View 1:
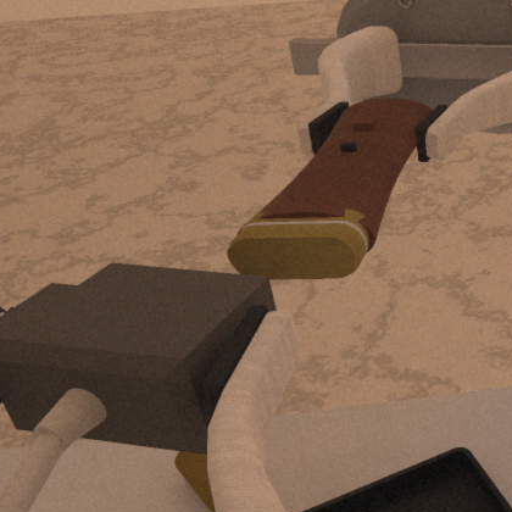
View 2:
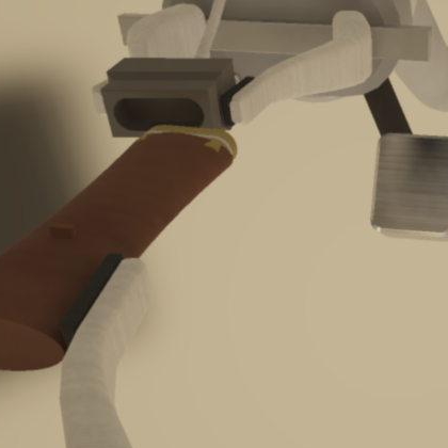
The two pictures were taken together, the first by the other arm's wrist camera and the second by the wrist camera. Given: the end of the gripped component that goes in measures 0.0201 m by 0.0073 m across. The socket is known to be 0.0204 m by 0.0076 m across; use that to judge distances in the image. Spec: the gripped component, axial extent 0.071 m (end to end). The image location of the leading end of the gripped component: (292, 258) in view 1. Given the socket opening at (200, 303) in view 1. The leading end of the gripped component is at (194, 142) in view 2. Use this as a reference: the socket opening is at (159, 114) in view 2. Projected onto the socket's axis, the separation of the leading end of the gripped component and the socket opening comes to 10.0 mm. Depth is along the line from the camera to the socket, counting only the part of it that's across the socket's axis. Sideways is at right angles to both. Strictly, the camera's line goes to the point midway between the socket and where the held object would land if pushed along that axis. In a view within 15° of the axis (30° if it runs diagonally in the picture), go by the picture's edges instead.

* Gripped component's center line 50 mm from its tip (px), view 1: (367, 148)
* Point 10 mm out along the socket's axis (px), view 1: (236, 270)
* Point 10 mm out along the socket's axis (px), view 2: (145, 129)
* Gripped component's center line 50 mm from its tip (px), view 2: (71, 258)
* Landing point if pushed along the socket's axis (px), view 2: (204, 127)
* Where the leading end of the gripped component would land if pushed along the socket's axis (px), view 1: (259, 291)

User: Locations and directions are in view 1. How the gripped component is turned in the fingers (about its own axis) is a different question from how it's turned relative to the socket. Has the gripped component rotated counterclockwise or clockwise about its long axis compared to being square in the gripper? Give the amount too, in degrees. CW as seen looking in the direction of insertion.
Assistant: Clockwise, 1 degree

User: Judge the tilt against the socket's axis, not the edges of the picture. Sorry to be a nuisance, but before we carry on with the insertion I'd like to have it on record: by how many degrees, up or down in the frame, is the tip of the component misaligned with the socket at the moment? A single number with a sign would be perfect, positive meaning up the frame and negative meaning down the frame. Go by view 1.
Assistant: -6°

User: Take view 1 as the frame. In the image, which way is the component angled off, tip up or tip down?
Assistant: Tip down

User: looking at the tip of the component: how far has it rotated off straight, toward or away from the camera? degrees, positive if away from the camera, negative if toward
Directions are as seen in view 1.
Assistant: -6°

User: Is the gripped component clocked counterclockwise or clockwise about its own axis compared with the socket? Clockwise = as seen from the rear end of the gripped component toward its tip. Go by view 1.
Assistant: Clockwise

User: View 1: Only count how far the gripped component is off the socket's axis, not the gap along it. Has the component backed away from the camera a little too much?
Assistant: No

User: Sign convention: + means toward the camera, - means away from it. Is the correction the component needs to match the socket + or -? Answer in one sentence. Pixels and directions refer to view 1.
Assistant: The correction is -.

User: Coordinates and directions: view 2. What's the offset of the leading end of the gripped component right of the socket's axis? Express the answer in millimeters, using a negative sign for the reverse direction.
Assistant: 10

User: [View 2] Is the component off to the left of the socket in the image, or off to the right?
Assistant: It's off to the right.

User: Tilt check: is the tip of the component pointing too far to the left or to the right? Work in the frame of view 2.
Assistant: right

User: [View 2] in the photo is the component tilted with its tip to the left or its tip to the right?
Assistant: right
